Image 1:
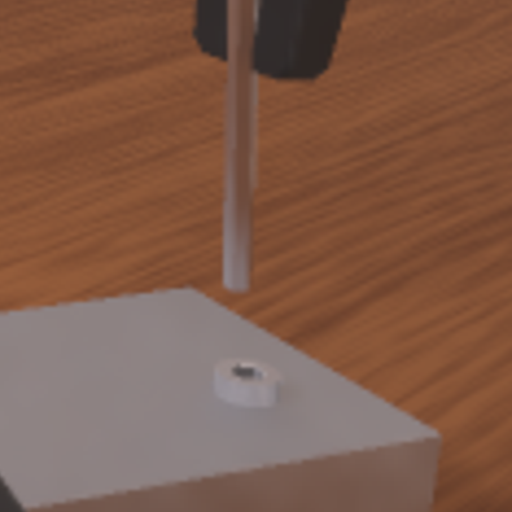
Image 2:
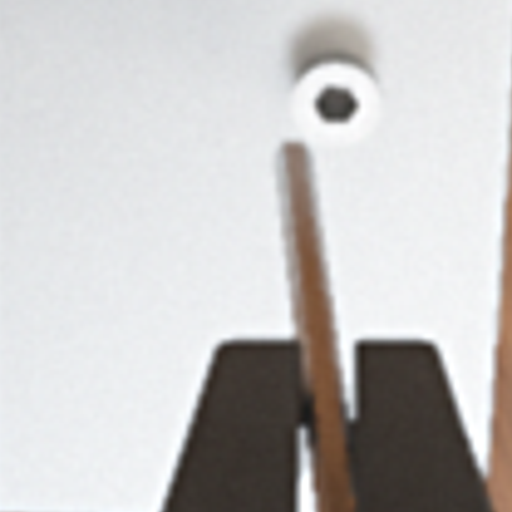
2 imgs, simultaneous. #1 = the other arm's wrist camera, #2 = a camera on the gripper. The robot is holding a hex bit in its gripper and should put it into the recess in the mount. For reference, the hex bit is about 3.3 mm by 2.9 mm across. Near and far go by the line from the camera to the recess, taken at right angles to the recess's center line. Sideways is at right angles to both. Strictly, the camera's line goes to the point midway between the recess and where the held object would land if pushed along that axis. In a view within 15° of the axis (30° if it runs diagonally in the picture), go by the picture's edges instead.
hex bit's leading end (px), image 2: [292, 152]

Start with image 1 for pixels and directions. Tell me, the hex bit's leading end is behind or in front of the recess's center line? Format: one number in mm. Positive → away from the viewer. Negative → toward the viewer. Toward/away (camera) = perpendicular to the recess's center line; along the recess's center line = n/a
2.7

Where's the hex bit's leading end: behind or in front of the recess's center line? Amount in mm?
behind, 2.7 mm
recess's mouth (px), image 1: [248, 372]

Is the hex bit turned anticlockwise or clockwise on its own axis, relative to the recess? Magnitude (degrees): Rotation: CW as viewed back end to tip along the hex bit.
Unclear from this view: somewhere between 3° clockwise and 28° anticlockwise. A closer look or another angle would help.
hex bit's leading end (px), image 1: [237, 285]
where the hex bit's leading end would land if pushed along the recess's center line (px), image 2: [294, 103]
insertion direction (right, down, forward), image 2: [0.00, -0.32, 0.95]
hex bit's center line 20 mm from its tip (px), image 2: [313, 315]
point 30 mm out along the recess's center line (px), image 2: [336, 280]

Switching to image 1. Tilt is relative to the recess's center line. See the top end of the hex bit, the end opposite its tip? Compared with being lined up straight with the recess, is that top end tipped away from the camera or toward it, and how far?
Toward the camera, 11 degrees.

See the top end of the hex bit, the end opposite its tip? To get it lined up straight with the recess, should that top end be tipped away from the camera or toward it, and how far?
Away from the camera, 11 degrees.
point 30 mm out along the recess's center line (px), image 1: [276, 125]
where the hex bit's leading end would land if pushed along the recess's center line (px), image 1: [229, 359]

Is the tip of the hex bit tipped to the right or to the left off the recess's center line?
right

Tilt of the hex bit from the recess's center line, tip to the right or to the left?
right
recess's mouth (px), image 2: [336, 105]
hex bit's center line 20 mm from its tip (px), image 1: [240, 132]

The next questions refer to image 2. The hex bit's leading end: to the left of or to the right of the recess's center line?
left

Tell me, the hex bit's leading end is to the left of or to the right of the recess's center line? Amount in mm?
left, 3.5 mm
